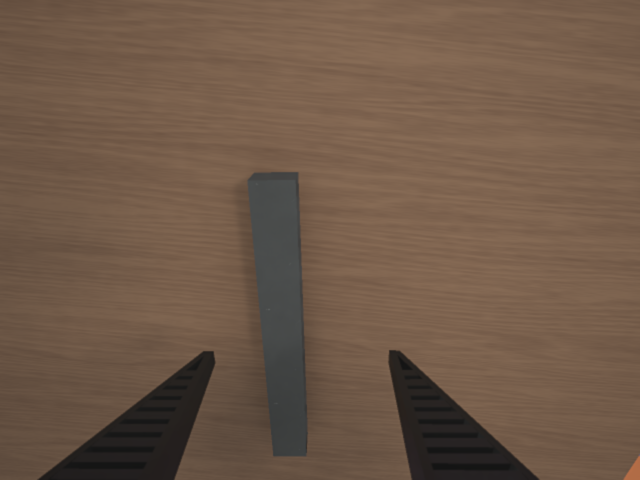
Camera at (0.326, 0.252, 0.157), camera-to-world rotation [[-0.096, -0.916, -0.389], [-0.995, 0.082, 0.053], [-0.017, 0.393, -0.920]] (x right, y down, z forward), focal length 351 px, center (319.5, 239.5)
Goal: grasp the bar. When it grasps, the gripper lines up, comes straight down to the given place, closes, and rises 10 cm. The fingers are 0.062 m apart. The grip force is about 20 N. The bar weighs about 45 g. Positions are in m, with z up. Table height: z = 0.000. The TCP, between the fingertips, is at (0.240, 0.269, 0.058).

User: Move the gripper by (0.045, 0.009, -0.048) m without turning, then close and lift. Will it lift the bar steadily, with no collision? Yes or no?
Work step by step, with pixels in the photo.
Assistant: Open fingertips: (203, 200) and (346, 198)
Their height above the table: 0.010 m
Way in: clear.
The fingers overlap it by 0.005 m from their tips.
Width at the pads: 0.019 m
Once gripped, the pads press on it head-on.
Weight: about 45 g
Center of mass: (284, 334), 0.074 m horizontally from the middle of where it's gripped
The pads can hold that.
Answer: Yes

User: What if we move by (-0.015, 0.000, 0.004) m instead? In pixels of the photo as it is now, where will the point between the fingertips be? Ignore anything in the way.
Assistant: (305, 395)

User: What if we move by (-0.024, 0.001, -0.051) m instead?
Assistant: (311, 324)

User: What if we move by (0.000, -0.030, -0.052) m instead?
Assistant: (369, 278)
